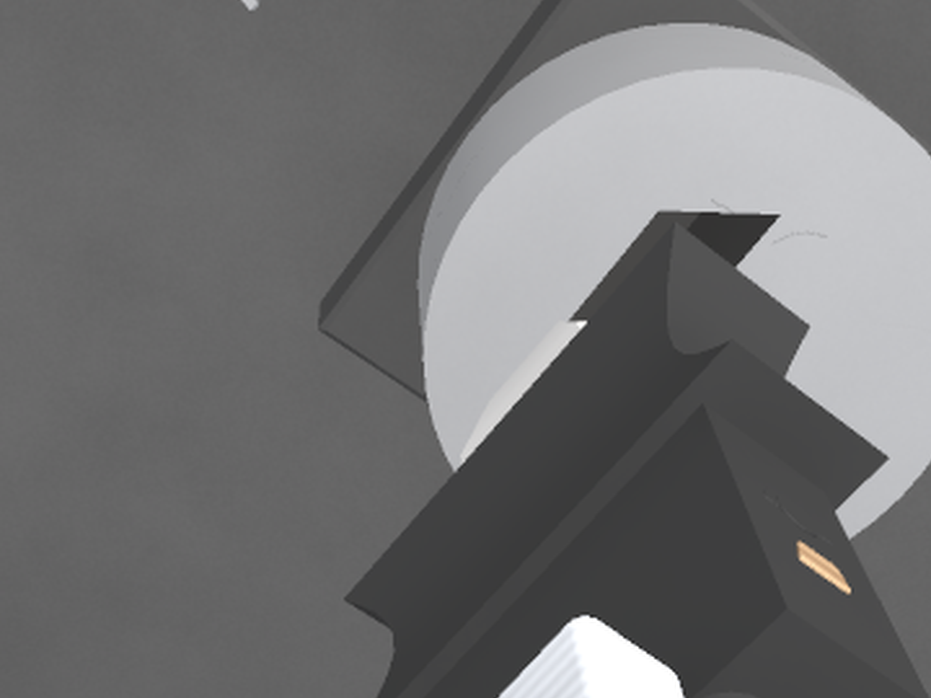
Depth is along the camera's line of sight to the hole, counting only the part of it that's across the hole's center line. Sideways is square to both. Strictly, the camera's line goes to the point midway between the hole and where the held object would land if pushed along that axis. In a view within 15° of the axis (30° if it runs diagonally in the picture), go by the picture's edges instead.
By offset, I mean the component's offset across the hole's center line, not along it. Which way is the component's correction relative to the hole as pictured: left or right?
Right
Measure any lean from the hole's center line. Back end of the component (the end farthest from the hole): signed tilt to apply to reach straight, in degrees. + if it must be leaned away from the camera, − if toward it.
-3°
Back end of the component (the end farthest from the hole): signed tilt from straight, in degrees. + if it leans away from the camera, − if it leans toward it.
3°
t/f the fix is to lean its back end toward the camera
true
